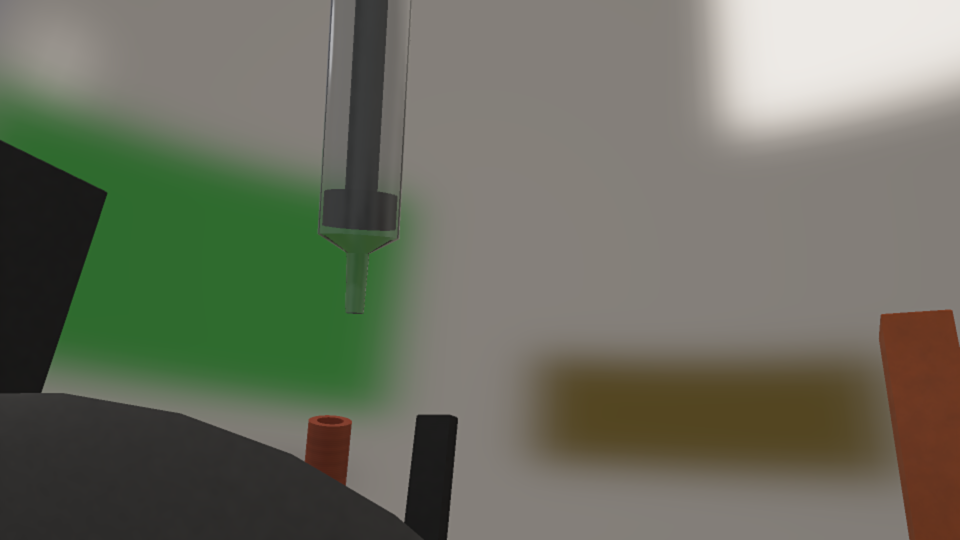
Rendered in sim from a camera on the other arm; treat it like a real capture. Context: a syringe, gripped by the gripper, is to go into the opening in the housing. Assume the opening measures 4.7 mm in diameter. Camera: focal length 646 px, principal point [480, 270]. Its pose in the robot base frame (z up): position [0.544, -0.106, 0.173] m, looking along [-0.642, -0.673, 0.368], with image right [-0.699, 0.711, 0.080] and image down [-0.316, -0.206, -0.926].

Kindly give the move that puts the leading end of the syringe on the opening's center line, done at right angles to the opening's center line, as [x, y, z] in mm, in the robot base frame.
[2.7, -0.2, -0.7]
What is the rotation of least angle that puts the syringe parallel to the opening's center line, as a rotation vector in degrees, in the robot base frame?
[-3, -1, 1]
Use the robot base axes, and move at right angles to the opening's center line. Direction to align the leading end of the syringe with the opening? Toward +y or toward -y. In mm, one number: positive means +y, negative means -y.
-0.2
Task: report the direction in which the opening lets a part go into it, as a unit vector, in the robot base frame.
[-0.26, -0.28, -0.92]
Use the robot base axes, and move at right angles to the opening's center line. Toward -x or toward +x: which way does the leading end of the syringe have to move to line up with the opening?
+x
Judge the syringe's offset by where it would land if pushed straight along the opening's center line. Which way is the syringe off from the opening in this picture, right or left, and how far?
Right, 2.4 mm
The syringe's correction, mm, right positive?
-2.4 mm
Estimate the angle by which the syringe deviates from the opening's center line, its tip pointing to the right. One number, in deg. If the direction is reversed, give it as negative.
+2
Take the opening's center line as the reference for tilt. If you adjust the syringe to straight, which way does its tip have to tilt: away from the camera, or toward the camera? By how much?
Away from the camera, 2 degrees
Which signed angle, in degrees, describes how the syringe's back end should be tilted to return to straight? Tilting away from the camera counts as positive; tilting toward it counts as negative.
-2°
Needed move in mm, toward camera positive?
1.4 mm
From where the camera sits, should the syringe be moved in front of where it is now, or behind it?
in front
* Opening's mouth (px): [330, 420]
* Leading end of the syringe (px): [354, 313]
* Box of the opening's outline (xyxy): [316, 417, 343, 424]
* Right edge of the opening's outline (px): [343, 421]
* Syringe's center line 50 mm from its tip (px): [370, 34]
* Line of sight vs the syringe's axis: 86 deg
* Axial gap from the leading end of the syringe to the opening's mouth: 19.1 mm
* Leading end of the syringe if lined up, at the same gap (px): [340, 312]
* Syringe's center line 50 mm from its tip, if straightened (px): [381, 33]
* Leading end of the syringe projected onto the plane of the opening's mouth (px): [344, 419]
